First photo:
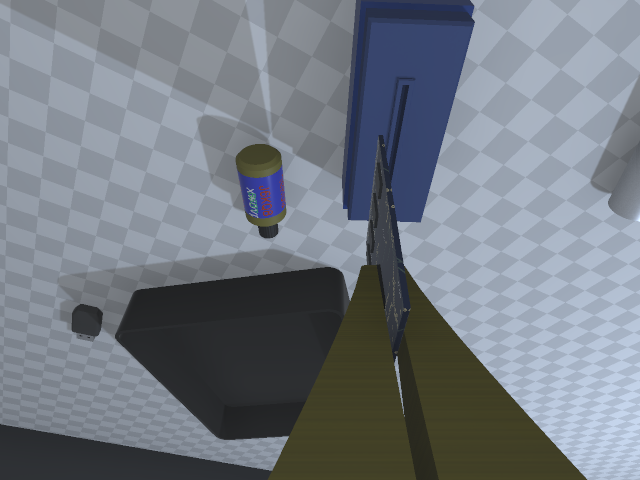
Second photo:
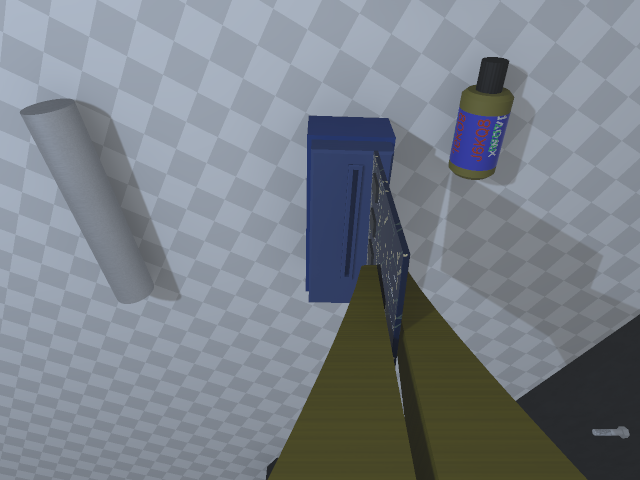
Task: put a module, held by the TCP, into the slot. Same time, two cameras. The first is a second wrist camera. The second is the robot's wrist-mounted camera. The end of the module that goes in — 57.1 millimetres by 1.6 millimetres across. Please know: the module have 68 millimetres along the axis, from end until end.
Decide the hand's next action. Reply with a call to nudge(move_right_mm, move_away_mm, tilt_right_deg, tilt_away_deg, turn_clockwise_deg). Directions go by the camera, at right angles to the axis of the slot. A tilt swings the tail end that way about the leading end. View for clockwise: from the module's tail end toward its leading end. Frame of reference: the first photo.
nudge(9.9, -10.1, 0, -4, 2)
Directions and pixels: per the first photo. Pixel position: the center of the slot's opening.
[393, 156]
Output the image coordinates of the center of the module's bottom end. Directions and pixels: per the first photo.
[373, 195]
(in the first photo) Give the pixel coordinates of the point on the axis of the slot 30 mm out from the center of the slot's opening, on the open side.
[403, 206]
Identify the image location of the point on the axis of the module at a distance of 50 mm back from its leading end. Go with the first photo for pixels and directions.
[385, 305]
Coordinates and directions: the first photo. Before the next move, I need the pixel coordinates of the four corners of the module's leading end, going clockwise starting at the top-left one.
[378, 136], [382, 136], [369, 241], [366, 241]
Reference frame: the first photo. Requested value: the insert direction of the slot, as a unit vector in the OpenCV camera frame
[0.01, -0.70, 0.72]
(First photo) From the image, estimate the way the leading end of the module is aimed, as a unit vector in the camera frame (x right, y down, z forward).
[0.00, -0.74, 0.67]
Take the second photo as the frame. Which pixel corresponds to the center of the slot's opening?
[350, 228]
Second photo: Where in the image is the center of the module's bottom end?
[371, 217]
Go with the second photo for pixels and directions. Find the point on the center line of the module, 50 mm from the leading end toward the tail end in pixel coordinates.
[387, 297]
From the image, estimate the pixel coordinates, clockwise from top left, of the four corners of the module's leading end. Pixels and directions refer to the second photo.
[373, 152], [377, 152], [369, 271], [366, 271]
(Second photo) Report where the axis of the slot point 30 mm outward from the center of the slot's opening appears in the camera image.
[355, 272]
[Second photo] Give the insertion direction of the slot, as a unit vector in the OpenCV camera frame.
[-0.01, -0.58, 0.82]
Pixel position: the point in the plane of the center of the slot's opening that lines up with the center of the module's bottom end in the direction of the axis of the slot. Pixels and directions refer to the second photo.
[369, 205]
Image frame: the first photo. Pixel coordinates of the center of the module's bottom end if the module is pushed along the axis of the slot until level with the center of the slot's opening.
[371, 181]
